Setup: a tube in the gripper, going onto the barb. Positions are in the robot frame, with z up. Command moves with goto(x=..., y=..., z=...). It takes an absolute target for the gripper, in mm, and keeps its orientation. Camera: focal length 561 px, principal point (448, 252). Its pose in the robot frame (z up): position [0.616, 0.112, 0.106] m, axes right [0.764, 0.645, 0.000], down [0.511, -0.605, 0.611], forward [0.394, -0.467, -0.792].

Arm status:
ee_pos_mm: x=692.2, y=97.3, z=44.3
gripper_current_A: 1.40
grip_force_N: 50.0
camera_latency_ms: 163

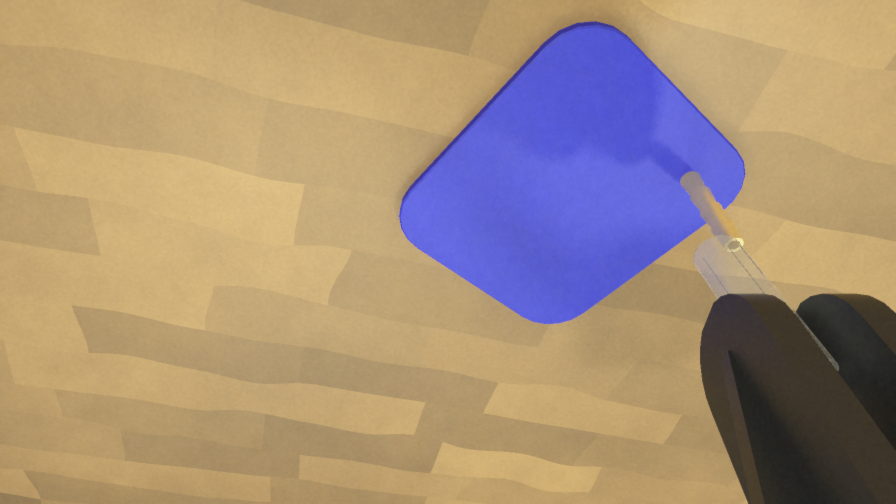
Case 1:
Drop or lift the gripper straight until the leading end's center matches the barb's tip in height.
goto(x=692.2, y=97.3, z=42.5)
